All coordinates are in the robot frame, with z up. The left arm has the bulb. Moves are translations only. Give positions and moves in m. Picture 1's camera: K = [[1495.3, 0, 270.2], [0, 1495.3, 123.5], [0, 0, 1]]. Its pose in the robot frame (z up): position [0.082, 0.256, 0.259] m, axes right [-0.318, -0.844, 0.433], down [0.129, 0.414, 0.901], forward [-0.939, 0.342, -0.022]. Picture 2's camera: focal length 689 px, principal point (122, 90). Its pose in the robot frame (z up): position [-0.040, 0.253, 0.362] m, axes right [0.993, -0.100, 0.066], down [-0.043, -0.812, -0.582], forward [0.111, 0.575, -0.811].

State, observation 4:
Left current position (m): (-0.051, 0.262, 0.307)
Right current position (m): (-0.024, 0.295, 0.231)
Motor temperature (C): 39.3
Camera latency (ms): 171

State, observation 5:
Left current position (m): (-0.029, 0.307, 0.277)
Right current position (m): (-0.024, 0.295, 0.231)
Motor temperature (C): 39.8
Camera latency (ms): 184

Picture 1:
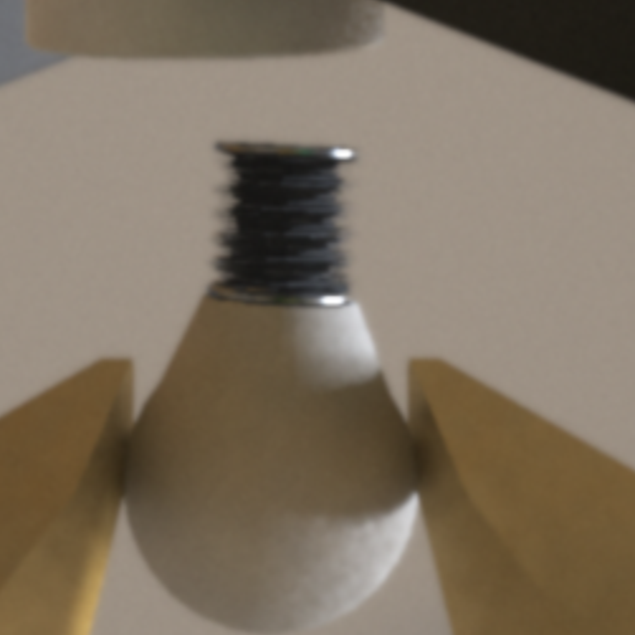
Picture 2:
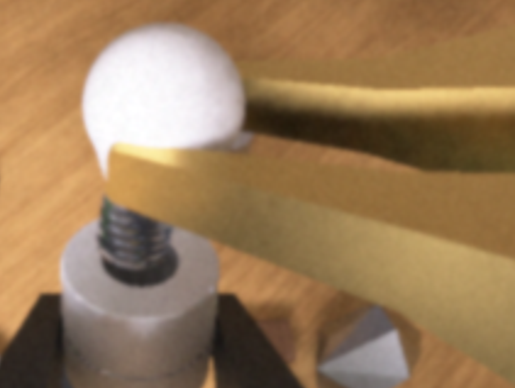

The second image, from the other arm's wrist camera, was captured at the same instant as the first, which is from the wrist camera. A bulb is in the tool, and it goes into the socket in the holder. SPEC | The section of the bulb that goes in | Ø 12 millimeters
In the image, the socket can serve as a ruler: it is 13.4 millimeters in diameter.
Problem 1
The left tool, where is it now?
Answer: (-0.029, 0.307, 0.277)

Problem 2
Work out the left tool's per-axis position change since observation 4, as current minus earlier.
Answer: (0.022, 0.045, -0.030)
